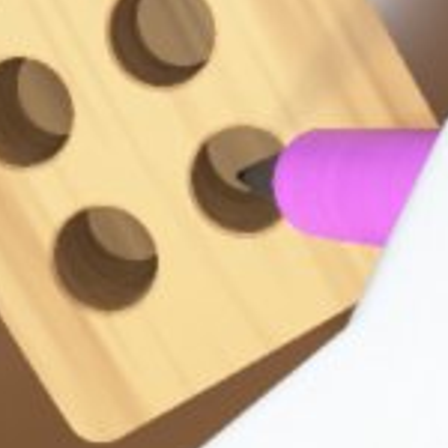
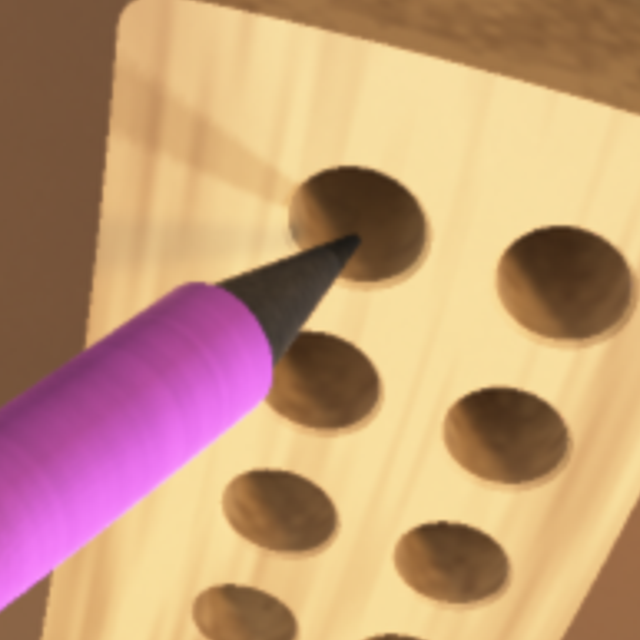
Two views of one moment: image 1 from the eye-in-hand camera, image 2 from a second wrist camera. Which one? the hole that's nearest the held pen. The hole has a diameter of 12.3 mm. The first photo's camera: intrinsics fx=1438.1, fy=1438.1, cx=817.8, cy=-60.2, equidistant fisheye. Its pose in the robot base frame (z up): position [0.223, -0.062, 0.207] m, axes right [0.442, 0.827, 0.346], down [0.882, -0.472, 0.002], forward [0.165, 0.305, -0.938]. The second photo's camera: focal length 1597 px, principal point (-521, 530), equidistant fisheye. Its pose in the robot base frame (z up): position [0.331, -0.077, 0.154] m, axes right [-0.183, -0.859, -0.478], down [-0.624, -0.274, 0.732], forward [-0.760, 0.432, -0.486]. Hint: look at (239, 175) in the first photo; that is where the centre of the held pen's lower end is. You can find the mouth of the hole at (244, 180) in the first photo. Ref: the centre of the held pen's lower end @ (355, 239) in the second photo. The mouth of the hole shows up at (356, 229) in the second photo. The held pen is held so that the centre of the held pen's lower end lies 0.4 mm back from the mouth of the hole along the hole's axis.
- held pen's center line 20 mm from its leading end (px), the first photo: (313, 182)
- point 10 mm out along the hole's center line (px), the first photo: (240, 196)
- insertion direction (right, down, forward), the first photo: [-0.35, 0.00, 0.94]
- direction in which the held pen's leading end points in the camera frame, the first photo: [-0.71, 0.11, 0.70]
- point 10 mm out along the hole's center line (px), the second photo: (342, 305)
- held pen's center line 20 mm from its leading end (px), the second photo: (230, 335)
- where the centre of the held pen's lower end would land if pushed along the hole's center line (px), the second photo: (356, 236)
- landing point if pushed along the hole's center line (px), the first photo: (240, 175)
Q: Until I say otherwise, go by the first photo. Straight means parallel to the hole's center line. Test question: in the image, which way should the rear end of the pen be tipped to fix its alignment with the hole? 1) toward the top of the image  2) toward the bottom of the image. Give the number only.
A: 2
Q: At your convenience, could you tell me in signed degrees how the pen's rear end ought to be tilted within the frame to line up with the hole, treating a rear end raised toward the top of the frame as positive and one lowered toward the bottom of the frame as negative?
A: -6°
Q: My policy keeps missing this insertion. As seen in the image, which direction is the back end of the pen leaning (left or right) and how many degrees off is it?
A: Right, 25 degrees
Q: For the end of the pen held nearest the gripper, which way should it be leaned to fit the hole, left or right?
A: left
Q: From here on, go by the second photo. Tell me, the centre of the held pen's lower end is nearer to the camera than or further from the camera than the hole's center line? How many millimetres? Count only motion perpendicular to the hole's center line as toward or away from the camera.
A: further, 0.8 mm
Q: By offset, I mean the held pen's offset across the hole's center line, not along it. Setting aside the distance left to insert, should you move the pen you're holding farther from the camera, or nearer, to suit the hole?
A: Nearer
